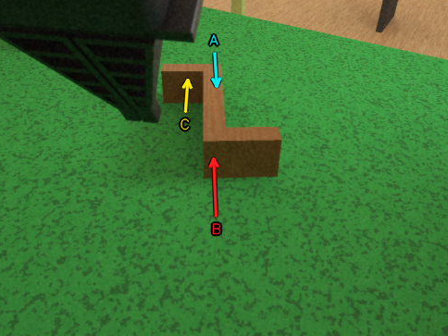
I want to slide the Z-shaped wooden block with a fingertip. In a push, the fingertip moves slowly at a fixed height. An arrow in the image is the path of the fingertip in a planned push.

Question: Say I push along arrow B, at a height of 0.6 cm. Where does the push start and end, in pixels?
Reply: From (216, 216) to (213, 158)

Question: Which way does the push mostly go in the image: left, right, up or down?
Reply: up

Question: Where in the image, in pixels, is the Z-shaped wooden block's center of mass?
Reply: (213, 113)

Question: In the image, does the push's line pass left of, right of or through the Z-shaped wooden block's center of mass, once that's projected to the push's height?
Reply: Through it

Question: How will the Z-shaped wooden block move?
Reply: It slides along with almost no turn.
